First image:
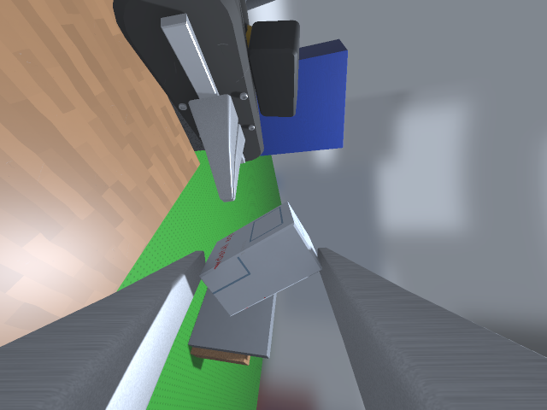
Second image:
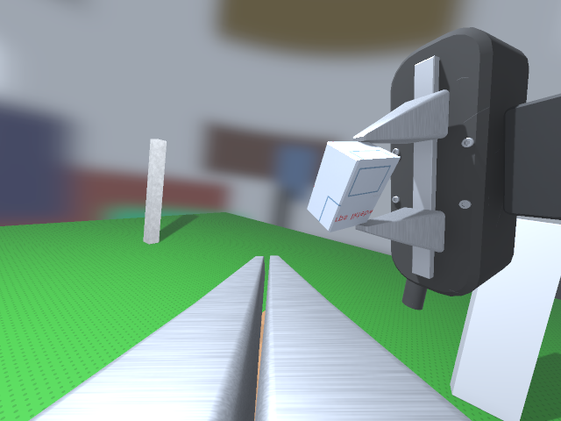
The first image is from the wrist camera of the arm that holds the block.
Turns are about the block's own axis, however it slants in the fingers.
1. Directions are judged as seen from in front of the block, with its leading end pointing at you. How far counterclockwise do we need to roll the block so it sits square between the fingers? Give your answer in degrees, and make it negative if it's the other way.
29
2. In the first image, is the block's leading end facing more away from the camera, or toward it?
away
